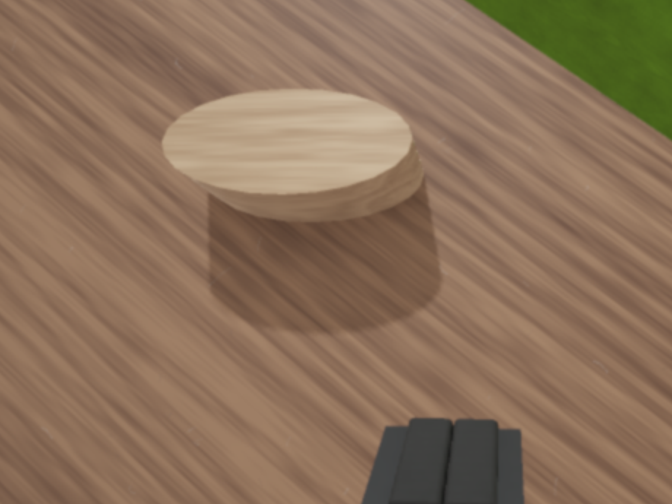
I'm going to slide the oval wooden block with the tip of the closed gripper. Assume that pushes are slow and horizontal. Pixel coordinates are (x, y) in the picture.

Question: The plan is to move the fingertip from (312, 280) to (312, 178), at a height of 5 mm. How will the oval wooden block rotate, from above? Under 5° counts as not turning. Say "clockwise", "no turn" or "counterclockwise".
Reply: no turn
